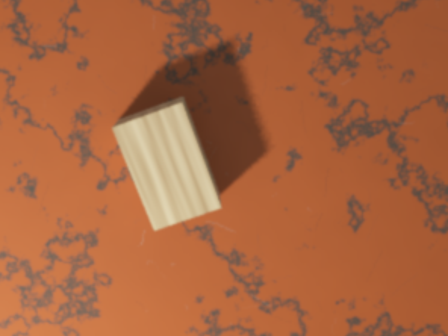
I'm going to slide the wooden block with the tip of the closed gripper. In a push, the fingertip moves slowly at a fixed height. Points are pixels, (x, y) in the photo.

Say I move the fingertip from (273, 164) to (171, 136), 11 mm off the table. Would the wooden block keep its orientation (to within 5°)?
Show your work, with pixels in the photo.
In the photo, it goes mostly left.
The center of mass is at (168, 163).
The push's line passes above the center of mass.
Pushing left, above the center of mass, turns it counterclockwise.
Answer: No.
